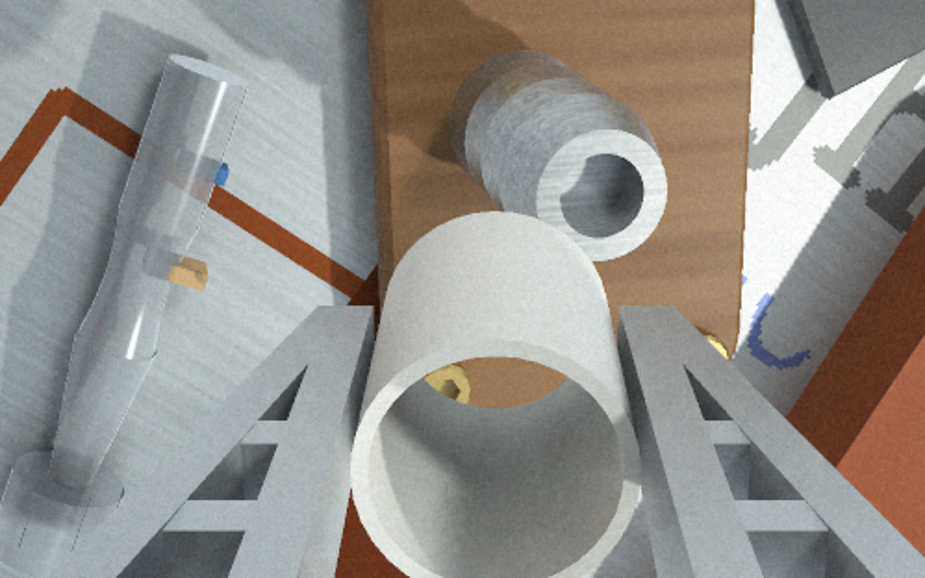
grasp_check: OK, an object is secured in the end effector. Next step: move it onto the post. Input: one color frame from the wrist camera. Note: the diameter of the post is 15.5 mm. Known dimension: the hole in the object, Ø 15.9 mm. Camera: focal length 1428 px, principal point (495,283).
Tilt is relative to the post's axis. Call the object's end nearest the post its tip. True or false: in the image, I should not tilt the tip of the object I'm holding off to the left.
False
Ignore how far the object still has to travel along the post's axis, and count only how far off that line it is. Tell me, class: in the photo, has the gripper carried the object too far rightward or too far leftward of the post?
It has carried it too far leftward.
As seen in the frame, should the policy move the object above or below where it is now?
Above
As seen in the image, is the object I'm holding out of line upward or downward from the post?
downward
